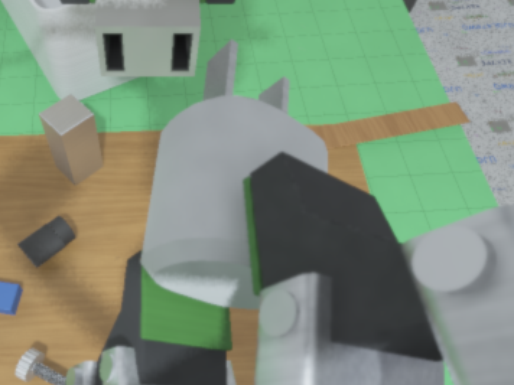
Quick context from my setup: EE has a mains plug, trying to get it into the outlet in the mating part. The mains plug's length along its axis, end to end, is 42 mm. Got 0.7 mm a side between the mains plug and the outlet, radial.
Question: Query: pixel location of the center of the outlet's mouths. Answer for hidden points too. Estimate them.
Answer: (147, 52)

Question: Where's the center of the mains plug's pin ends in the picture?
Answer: (249, 69)

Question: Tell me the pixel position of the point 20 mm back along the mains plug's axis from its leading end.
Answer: (240, 164)

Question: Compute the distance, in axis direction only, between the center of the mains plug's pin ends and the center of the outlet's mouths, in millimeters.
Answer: 5

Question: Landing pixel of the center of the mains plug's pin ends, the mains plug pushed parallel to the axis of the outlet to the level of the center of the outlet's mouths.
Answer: (246, 48)

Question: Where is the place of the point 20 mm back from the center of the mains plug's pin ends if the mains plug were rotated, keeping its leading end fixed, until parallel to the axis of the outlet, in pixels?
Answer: (259, 160)

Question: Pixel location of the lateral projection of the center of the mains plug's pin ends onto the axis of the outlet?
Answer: (147, 73)

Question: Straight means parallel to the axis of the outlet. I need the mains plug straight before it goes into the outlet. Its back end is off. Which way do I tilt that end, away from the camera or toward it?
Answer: Toward the camera.

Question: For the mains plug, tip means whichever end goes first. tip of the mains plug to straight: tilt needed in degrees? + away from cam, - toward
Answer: +3°

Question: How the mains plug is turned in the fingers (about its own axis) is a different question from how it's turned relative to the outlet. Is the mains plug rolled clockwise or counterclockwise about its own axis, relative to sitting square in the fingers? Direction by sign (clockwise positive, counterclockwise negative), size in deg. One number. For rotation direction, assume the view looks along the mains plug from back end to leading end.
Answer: 0

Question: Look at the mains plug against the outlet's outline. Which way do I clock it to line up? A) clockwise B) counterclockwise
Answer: B

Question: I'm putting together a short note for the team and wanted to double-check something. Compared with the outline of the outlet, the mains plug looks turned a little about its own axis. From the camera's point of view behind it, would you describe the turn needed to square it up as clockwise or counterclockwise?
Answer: Counterclockwise

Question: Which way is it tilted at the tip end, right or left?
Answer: right

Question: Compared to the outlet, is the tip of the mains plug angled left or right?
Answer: Right.

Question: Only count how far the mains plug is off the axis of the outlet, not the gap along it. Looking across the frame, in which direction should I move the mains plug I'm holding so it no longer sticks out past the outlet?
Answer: To the left.

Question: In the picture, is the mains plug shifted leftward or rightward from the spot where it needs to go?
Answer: It's shifted rightward.

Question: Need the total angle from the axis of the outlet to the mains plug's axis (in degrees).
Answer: 9
